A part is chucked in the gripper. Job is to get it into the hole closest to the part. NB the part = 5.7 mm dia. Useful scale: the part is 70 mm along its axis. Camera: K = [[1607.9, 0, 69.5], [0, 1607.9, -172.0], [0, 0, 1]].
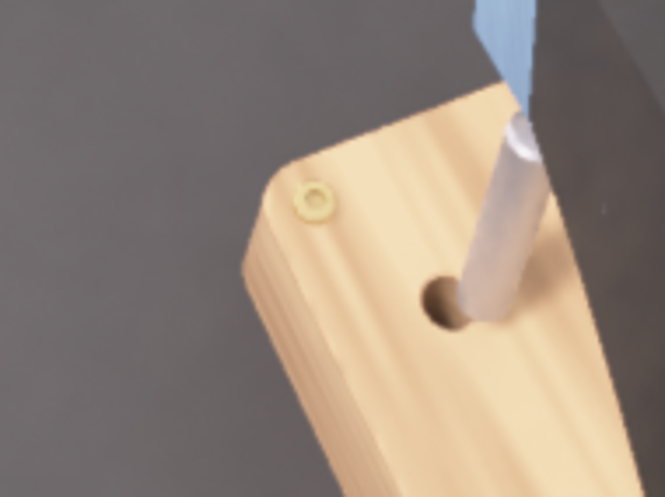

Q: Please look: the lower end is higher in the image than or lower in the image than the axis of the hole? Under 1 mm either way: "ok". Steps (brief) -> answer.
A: Lower end at [482, 300], hole at [450, 301]
Gap along the axis ≈ 2.7 mm
Pushed straight in, it lands at [476, 308]
Its miss has a component of 6.8 px toward the bottom of the picture
Scale that way ≈ 9.3 px/mm
Offset = 6.8 / 9.3 = 0.7 mm
Answer: ok

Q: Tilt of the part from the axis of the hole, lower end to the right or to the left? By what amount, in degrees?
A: 2° right

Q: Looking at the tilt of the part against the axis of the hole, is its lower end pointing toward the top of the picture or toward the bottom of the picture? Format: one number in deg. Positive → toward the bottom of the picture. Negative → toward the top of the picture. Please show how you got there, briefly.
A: Lower end at [482, 300]
20 mm back along its center line: [516, 199]
If it were straight, that would be at [531, 231]
The difference has a component of 33.6 px toward the top of the picture
At about 10.07 px/mm, that's 33.6 / 10.07 = 3.3 mm
Its tail end leans asin(3.3 / 20) = 9° that way, so its lower end points toward the bottom of the picture
Answer: 9

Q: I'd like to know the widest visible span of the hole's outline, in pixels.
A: 59

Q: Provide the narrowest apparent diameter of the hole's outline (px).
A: 50

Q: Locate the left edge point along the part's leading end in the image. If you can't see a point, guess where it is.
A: [460, 300]

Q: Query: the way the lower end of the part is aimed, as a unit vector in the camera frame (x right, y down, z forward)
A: [0.02, 0.70, 0.71]

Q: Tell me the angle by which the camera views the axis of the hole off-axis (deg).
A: 23
